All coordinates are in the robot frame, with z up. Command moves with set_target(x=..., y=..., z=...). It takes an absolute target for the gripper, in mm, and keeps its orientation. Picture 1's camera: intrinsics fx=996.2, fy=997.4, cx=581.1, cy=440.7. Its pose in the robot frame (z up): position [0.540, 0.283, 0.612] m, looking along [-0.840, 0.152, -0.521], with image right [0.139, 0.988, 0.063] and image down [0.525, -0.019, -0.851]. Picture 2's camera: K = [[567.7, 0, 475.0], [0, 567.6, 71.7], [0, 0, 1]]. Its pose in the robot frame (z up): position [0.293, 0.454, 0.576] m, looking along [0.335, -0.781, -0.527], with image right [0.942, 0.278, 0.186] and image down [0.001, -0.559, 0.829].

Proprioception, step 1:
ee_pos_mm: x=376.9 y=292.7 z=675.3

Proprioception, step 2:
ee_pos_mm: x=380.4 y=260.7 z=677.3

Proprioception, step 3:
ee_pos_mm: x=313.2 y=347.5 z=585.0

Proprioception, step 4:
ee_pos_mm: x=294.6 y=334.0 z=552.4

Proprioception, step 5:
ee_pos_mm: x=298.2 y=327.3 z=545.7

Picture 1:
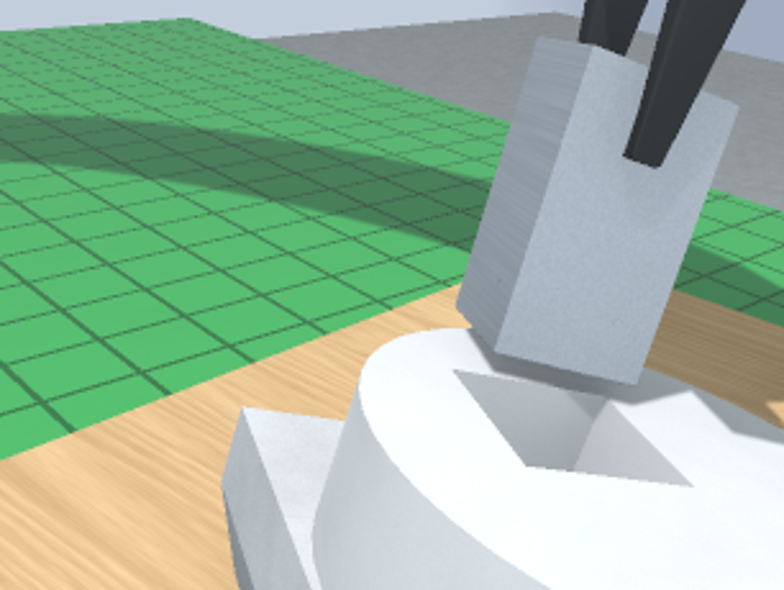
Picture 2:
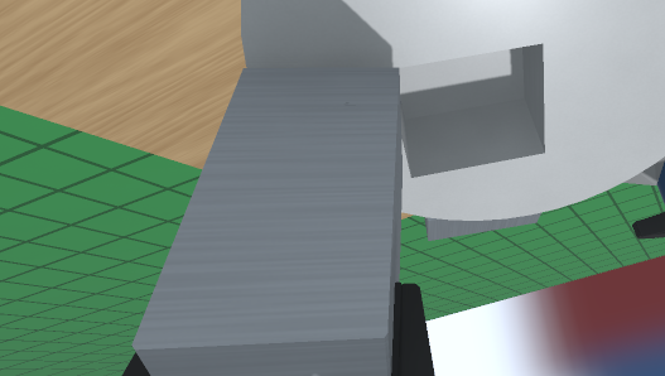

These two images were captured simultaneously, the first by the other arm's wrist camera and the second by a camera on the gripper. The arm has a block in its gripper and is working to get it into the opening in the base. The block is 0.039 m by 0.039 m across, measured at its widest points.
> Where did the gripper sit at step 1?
x=376.9 y=292.7 z=675.3
